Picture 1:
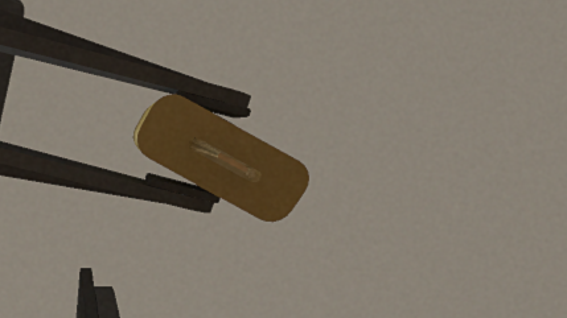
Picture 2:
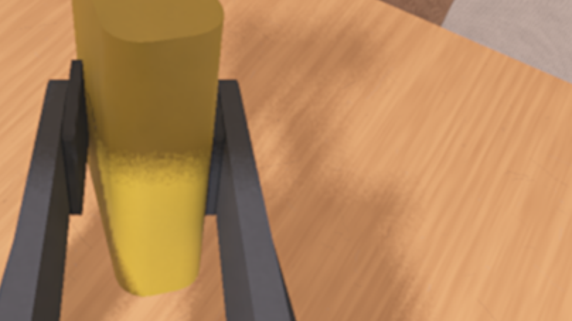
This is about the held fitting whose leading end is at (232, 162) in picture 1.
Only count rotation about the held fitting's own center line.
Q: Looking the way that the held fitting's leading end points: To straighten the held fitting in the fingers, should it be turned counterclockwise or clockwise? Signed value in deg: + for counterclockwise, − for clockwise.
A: -14

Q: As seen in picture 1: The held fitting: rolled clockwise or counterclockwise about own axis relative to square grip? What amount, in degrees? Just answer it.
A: Clockwise, 14°
